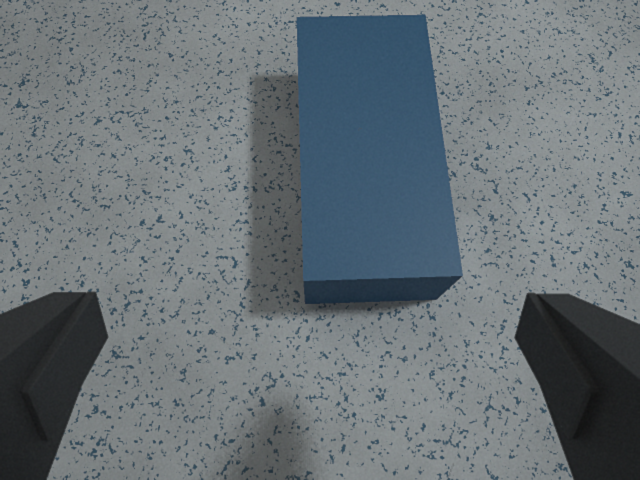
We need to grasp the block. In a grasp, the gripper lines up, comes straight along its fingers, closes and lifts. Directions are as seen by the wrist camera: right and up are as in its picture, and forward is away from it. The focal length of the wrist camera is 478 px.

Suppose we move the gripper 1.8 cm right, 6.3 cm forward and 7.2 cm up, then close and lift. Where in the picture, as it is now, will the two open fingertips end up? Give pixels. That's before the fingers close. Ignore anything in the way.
(247, 61) and (495, 63)

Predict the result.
The fingers miss it, and close on air.

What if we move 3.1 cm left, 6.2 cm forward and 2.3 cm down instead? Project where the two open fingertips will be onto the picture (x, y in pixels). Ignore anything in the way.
(94, 354) and (344, 355)

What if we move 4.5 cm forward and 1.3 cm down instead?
(174, 333) and (454, 333)

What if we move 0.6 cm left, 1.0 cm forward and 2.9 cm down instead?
(97, 441) and (471, 440)
